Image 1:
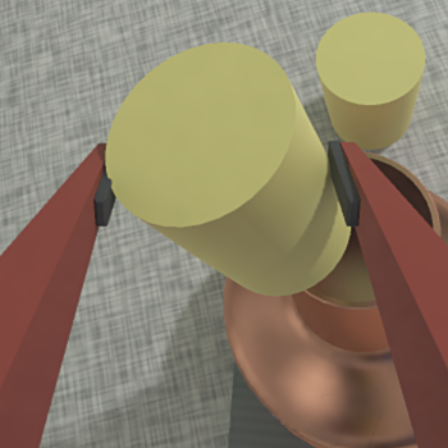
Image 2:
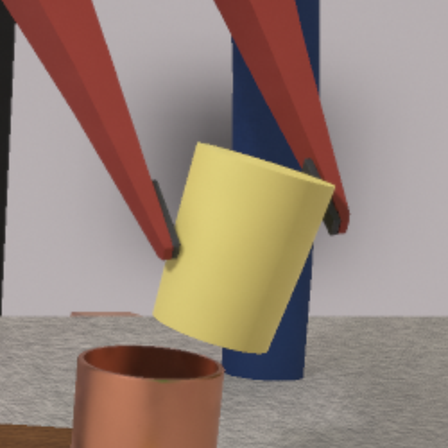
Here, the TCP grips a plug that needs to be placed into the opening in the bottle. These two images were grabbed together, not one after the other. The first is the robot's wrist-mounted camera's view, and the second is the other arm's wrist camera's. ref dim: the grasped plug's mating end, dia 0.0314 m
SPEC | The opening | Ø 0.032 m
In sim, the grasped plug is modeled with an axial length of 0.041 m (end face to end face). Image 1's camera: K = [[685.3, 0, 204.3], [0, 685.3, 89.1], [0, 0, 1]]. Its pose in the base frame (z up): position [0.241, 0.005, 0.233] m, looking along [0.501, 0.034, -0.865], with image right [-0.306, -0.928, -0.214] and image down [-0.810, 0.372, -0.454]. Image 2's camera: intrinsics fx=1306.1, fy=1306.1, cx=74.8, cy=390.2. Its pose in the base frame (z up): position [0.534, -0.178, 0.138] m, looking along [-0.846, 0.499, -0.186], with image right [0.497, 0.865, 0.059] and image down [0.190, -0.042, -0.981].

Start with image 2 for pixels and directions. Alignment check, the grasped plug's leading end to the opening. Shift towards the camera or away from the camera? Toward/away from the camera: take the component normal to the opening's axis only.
towards

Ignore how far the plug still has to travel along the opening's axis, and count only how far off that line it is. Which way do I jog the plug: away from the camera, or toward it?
toward

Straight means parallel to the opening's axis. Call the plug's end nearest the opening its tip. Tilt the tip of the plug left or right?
Right

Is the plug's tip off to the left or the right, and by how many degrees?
The left, 13°
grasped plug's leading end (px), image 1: (281, 225)
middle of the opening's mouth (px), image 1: (353, 224)
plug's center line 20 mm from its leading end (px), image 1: (245, 184)
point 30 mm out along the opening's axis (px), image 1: (349, 163)
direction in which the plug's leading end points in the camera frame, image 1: [0.41, 0.53, 0.74]
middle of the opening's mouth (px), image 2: (151, 361)
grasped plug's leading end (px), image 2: (209, 331)
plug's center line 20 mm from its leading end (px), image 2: (236, 251)
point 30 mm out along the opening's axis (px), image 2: (161, 235)
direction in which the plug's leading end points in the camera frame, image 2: [-0.29, 0.92, 0.25]
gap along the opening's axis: 7 mm
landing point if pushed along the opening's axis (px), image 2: (207, 360)
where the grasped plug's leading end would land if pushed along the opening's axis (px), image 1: (285, 237)

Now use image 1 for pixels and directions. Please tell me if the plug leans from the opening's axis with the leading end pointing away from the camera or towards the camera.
towards

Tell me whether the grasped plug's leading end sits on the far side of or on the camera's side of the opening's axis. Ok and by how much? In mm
0 mm

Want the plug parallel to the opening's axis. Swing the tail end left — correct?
no

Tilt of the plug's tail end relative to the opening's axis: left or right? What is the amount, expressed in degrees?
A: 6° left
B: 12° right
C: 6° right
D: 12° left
D
